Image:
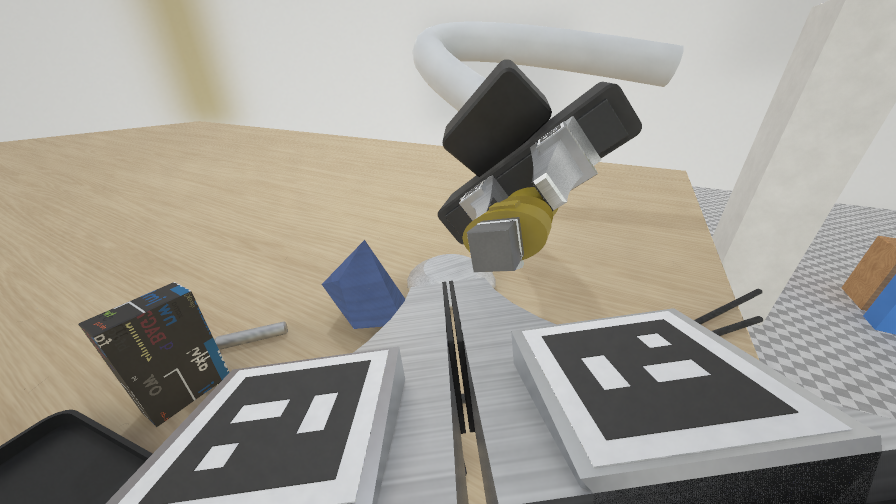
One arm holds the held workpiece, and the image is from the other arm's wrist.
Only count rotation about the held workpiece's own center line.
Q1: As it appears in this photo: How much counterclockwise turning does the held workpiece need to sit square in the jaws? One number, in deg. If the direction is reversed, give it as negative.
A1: 26
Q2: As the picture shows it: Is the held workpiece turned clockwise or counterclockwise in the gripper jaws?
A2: Clockwise
